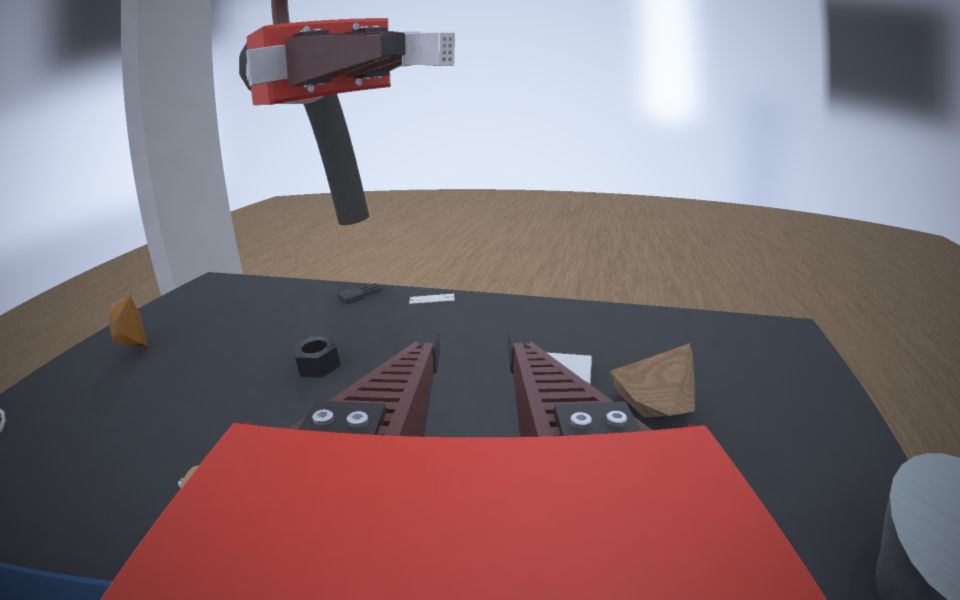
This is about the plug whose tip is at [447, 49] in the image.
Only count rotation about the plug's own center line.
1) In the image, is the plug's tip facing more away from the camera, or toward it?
toward
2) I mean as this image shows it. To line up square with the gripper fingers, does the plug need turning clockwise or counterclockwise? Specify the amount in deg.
0.0 degrees
